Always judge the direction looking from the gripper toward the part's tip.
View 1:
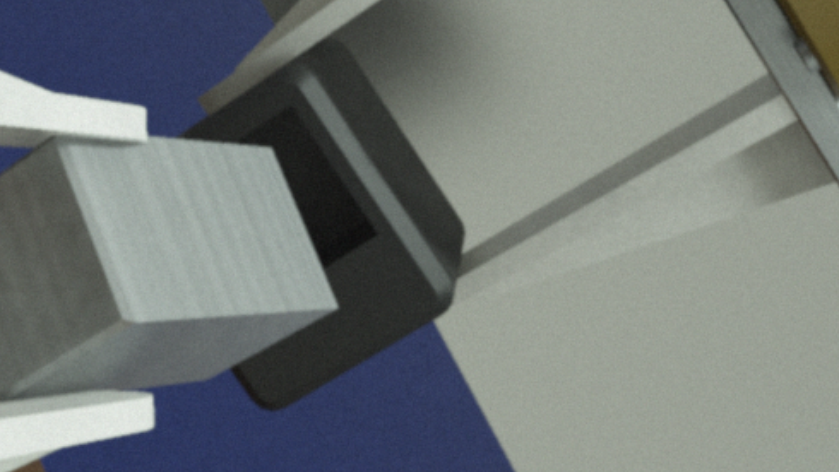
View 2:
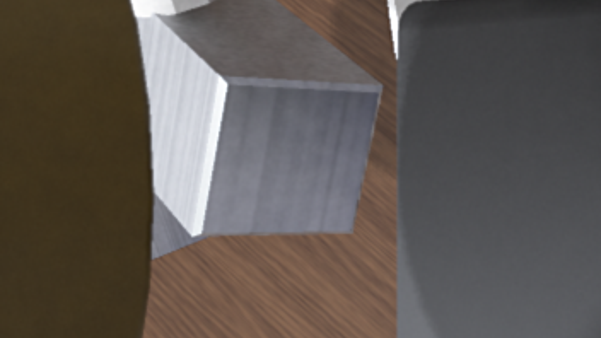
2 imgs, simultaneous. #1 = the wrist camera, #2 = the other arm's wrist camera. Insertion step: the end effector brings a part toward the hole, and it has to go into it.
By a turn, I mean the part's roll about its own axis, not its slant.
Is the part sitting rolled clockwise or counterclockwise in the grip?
Counterclockwise
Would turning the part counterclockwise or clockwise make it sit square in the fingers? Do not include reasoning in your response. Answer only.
Clockwise
